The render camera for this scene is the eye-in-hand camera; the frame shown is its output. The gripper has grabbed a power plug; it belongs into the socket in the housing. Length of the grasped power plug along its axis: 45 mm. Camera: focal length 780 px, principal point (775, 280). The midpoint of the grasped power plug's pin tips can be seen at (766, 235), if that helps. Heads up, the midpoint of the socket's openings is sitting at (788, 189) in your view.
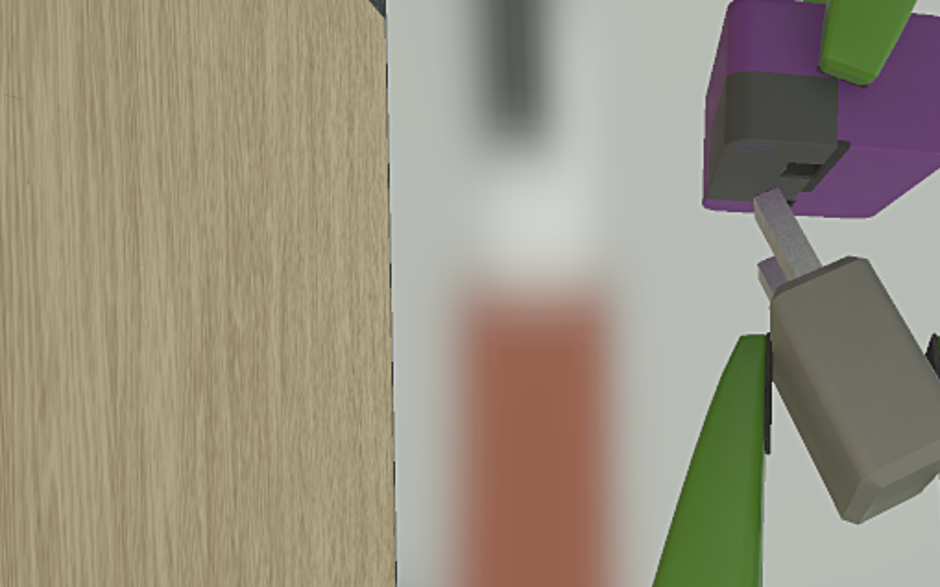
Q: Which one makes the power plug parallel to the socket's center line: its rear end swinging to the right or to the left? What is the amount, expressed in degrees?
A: 26° left
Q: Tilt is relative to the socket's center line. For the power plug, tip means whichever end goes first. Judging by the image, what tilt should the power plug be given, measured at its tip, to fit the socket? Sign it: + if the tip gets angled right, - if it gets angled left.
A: 26°
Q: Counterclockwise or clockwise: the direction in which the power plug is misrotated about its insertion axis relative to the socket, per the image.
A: counterclockwise
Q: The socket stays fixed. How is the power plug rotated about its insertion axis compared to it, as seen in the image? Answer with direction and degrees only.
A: counterclockwise 7 degrees
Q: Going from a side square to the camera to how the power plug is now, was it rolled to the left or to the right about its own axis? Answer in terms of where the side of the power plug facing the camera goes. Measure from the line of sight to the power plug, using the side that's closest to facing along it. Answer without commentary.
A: Right
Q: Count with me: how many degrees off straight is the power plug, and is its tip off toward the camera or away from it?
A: 17 degrees, away from the camera.
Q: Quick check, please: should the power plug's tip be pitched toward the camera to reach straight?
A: Yes
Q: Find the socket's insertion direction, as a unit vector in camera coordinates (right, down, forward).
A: [0.02, -0.99, 0.14]
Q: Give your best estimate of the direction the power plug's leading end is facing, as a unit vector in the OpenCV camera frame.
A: [-0.43, -0.82, 0.38]
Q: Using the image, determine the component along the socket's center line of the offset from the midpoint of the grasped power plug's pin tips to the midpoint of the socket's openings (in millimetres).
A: 8
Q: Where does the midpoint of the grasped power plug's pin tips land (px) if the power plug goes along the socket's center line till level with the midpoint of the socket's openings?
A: (766, 188)
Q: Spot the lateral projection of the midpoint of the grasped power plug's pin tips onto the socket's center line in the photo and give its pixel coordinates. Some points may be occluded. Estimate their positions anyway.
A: (787, 236)
